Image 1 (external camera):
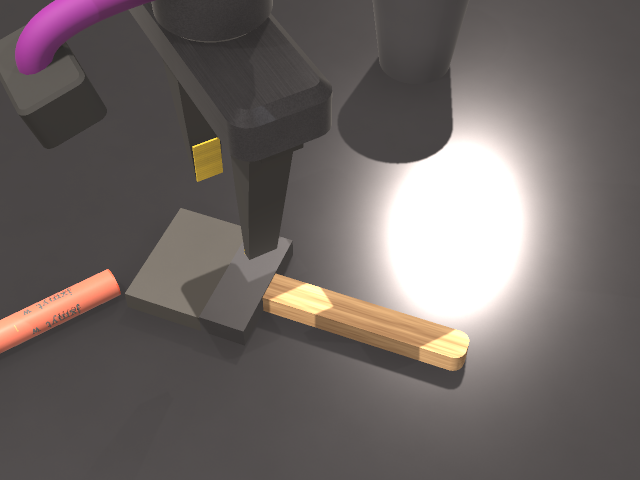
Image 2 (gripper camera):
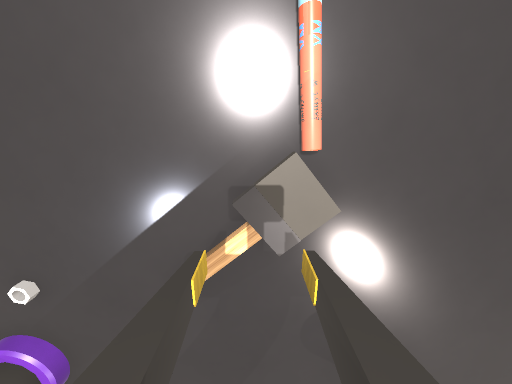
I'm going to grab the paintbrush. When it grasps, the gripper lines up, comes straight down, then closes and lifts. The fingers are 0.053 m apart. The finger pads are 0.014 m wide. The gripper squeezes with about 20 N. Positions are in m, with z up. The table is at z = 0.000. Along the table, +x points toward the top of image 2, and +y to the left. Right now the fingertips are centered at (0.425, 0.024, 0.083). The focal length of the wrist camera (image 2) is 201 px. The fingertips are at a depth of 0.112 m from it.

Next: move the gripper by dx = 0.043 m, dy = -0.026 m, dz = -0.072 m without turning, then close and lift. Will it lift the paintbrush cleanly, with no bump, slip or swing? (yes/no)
no

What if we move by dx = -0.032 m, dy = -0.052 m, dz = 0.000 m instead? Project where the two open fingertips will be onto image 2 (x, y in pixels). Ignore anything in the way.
(297, 307) and (385, 306)

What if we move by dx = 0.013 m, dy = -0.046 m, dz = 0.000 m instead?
(291, 239) and (389, 238)

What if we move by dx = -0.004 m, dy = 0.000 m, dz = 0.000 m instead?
(207, 267) and (301, 266)

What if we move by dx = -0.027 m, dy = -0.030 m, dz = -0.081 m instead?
(258, 235) and (311, 235)

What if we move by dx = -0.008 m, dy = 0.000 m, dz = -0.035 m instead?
(218, 241) and (290, 241)

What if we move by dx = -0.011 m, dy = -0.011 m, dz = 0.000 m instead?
(228, 278) and (320, 277)

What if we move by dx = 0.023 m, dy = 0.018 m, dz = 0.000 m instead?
(169, 222) and (271, 222)
